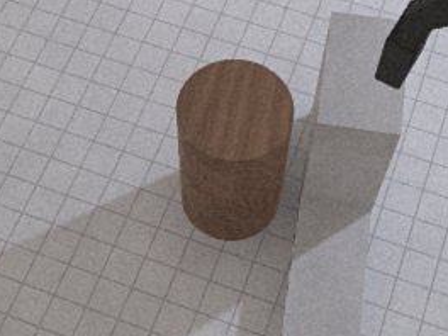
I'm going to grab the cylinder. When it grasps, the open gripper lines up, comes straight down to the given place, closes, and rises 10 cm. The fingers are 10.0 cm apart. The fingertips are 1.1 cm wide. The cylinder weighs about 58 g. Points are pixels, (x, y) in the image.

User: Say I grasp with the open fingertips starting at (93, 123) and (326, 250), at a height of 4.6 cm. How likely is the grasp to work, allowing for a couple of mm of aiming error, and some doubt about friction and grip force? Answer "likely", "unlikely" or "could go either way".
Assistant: unlikely
